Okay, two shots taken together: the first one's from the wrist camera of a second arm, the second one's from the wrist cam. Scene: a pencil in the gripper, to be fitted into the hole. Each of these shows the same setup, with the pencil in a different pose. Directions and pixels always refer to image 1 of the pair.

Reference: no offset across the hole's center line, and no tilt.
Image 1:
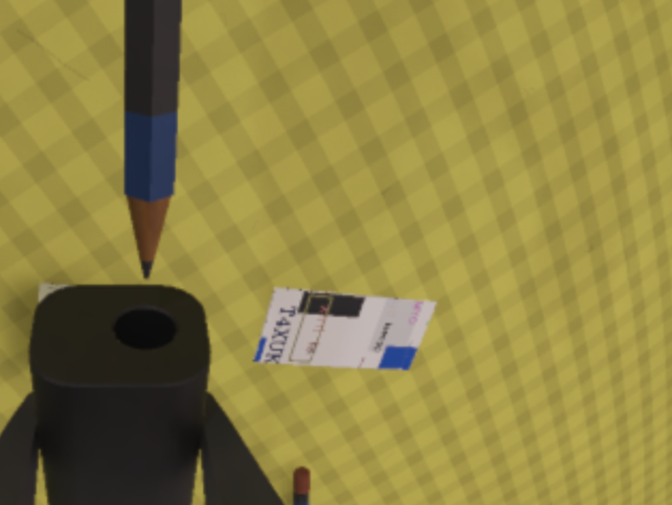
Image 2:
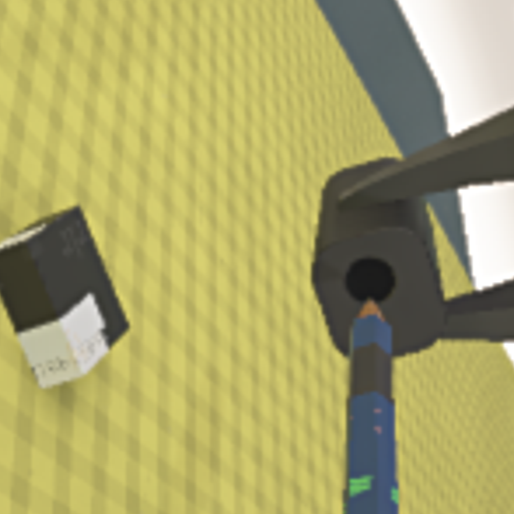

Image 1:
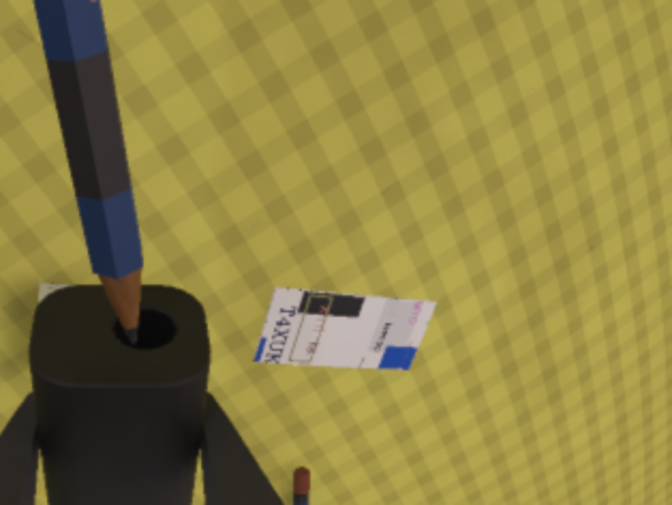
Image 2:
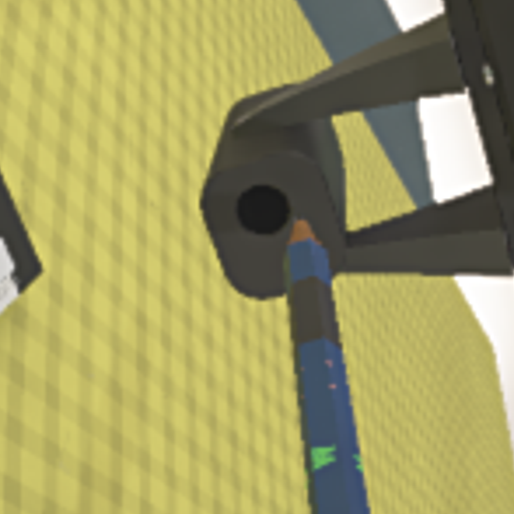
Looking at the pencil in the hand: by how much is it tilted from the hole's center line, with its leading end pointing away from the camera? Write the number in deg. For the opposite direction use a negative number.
+3
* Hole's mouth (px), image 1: [144, 326]
